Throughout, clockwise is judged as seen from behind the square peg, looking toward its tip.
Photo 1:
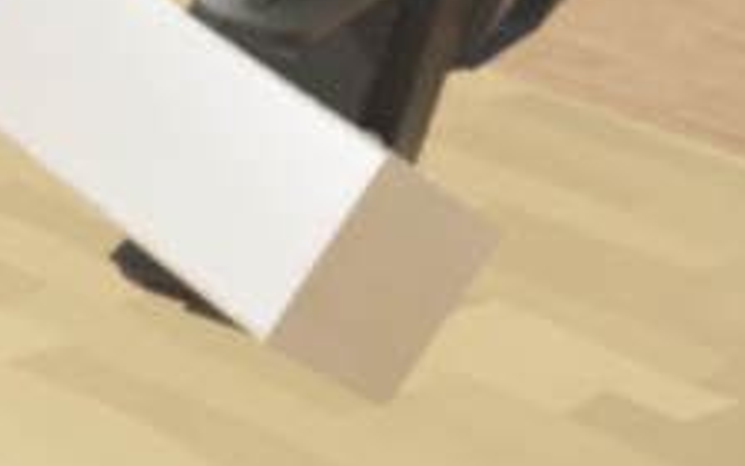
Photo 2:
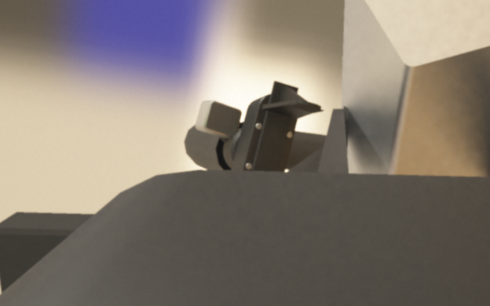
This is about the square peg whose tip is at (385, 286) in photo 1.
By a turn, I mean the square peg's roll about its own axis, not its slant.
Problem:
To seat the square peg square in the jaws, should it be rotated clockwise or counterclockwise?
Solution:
clockwise
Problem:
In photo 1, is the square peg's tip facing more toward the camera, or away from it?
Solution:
toward
